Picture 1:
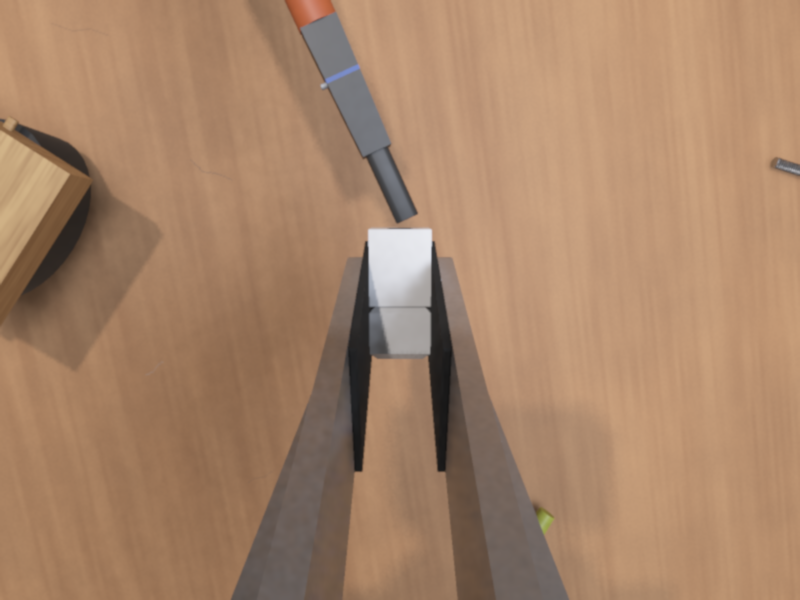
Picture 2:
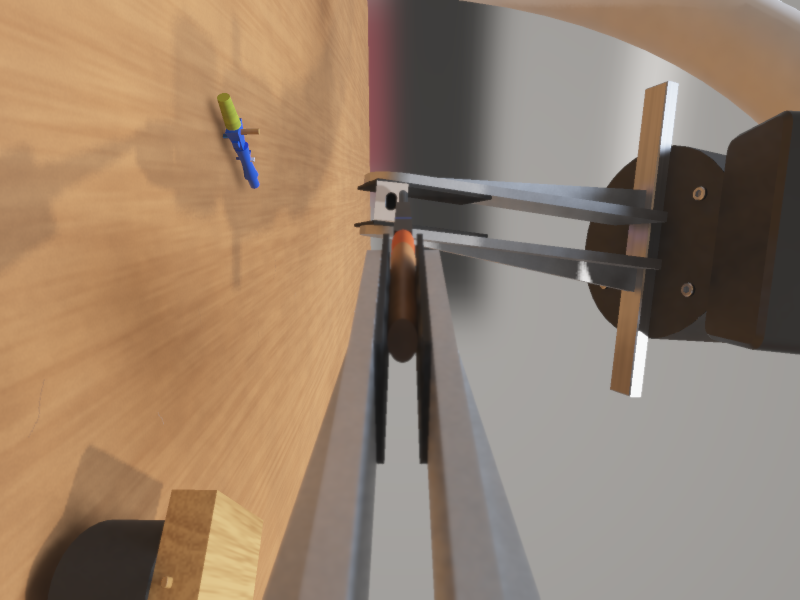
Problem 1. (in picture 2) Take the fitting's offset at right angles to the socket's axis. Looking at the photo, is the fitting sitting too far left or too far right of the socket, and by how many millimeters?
Too far right, 3 mm
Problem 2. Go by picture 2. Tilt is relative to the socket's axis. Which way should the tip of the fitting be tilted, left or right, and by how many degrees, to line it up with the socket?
Left, 3 degrees
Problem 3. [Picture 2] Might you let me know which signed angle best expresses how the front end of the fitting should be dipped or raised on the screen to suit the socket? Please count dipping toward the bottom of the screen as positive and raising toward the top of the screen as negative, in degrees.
+25°
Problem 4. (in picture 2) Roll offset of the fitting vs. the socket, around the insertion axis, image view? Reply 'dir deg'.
ccw 6
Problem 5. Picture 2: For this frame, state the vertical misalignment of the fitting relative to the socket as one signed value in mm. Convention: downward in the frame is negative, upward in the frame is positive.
+1 mm
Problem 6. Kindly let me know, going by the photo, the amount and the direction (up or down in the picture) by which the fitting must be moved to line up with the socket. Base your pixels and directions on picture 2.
Down, 1 mm
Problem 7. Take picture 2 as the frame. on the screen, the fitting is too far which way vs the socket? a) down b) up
b
